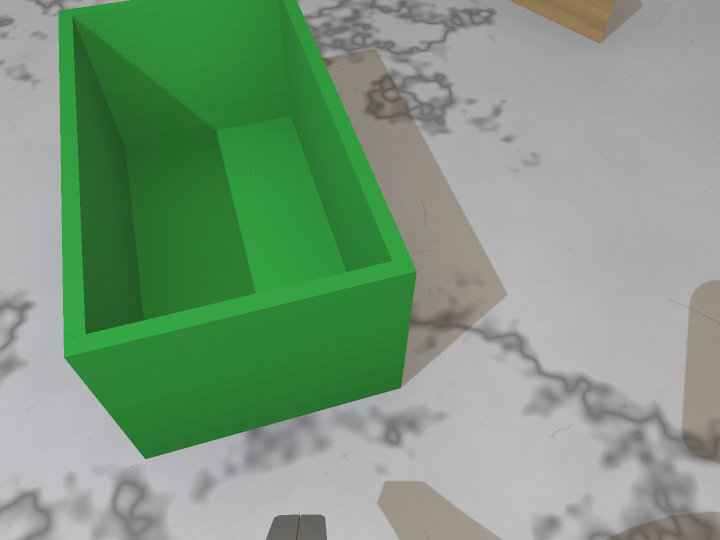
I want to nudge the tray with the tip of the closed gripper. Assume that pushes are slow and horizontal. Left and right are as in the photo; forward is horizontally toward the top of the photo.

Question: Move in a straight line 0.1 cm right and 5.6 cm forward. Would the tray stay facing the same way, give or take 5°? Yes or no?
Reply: No

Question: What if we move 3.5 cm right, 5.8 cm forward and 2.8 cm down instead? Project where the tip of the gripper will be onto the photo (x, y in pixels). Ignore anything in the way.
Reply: (443, 331)

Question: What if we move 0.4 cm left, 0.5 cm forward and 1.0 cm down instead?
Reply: (286, 509)
